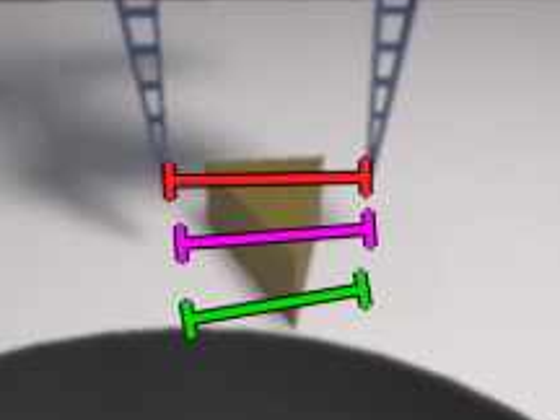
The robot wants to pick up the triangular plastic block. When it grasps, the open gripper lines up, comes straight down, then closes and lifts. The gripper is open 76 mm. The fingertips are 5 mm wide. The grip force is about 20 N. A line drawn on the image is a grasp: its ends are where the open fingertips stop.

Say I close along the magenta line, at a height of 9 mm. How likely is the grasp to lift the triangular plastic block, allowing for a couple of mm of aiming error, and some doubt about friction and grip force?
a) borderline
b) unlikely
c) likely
c
